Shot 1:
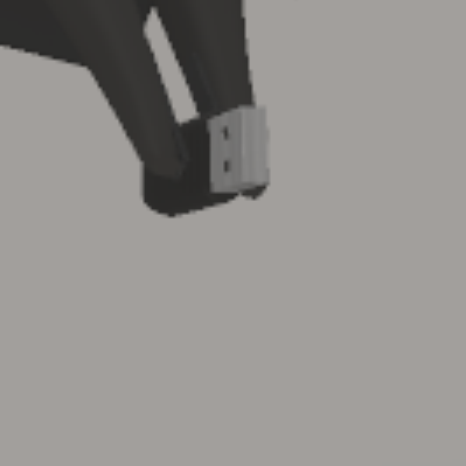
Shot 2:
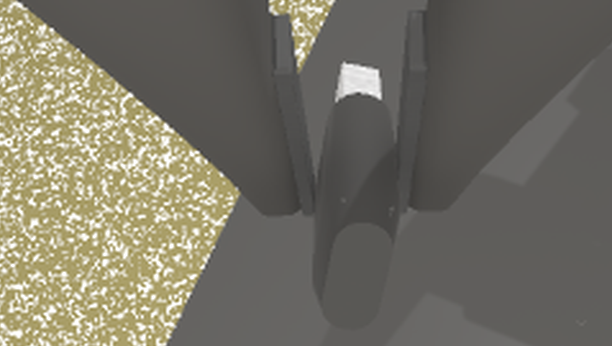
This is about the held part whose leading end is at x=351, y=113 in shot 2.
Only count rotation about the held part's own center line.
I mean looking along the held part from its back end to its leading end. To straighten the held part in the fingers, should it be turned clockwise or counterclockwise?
counterclockwise

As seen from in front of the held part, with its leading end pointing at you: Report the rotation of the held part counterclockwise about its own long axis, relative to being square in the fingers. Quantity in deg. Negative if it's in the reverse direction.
+12

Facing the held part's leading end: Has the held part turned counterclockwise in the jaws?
yes

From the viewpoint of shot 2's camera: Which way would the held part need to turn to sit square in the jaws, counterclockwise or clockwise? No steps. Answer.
counterclockwise
